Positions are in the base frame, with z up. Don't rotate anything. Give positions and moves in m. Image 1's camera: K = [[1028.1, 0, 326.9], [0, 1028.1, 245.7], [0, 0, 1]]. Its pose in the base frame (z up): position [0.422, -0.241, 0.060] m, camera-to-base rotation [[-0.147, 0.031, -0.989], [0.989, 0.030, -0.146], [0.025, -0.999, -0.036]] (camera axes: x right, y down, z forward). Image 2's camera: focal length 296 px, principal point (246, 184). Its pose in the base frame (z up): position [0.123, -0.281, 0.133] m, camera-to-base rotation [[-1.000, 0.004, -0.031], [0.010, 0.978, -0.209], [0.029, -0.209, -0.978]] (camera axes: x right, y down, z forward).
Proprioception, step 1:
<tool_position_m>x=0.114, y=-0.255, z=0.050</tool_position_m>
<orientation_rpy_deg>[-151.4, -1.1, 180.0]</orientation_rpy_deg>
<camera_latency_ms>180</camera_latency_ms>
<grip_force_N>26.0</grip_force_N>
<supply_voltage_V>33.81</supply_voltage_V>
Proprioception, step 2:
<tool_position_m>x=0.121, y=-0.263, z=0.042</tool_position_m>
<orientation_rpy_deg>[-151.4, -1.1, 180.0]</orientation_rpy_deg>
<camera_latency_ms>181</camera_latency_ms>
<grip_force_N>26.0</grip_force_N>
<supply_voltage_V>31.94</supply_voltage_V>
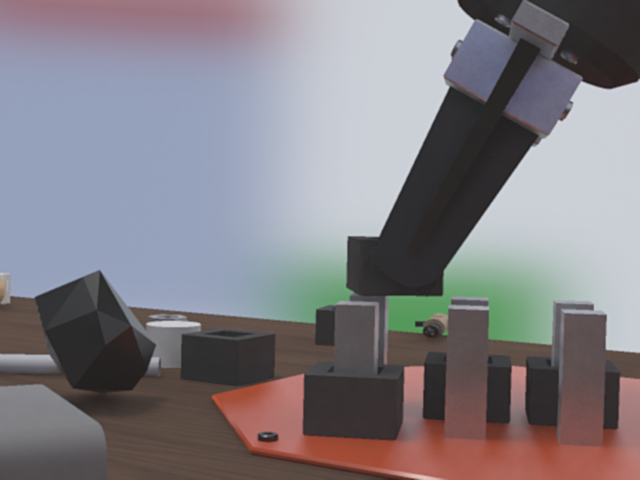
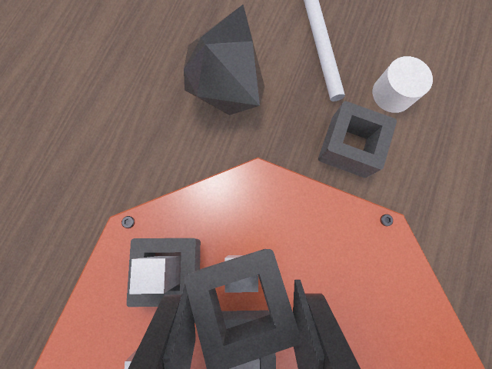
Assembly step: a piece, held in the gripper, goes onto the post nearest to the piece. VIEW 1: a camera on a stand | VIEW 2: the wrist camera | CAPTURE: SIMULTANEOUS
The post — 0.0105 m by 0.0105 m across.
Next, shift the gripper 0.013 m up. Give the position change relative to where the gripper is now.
x=0.000, y=0.000, z=0.013
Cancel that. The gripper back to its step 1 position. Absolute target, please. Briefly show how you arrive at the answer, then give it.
Now at x=0.121, y=-0.263, z=0.042
Move by x=-0.007, y=0.008, z=0.008
x: 0.121 - 0.007 = 0.114
y: -0.263 + 0.008 = -0.255
z: 0.042 + 0.008 = 0.050
So: x=0.114, y=-0.255, z=0.050
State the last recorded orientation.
[-151.4, -1.1, 180.0]
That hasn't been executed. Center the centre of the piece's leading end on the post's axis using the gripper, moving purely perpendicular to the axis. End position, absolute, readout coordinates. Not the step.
x=0.121, y=-0.270, z=0.042
